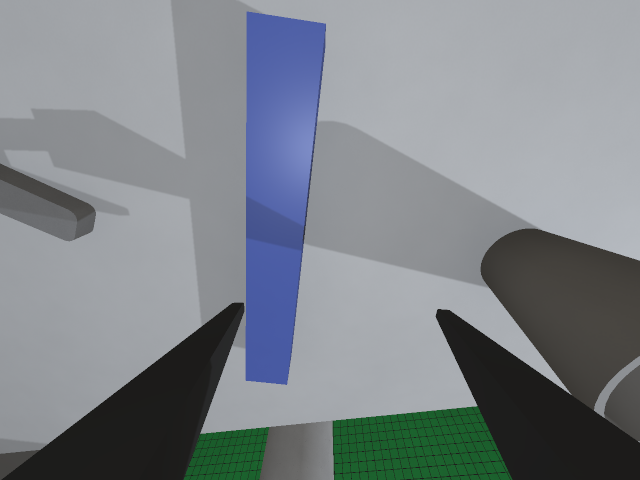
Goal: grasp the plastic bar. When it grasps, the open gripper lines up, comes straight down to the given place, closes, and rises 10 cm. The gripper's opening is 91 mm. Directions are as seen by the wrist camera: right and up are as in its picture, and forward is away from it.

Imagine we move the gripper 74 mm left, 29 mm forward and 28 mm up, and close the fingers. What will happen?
A finger hits the plastic bar on the way in.

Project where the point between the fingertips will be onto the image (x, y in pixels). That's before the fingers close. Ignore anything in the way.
(211, 248)

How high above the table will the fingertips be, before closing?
18 mm

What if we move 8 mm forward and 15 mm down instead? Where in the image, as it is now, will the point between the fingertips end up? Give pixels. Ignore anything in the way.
(338, 335)
